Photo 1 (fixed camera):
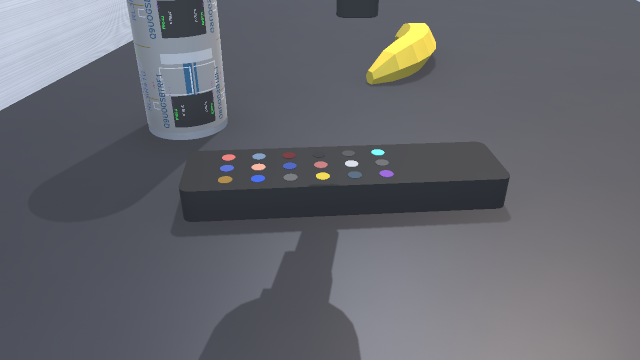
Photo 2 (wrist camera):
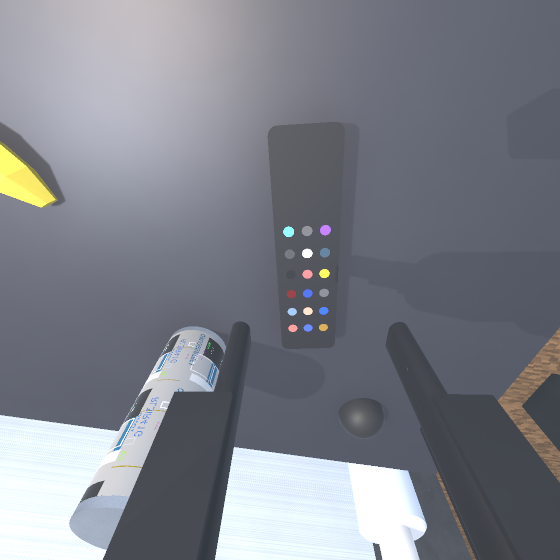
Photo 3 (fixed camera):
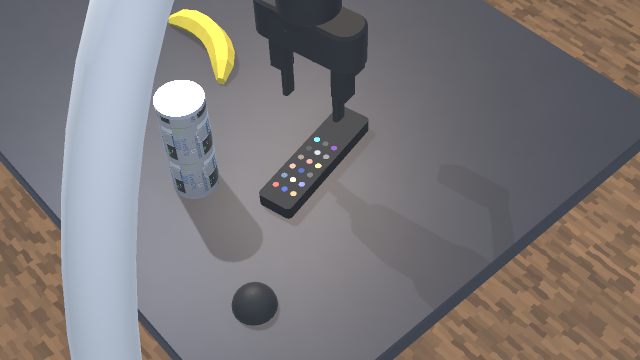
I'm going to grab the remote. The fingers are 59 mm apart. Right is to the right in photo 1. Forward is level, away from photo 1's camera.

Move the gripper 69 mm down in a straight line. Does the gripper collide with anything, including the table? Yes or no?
No
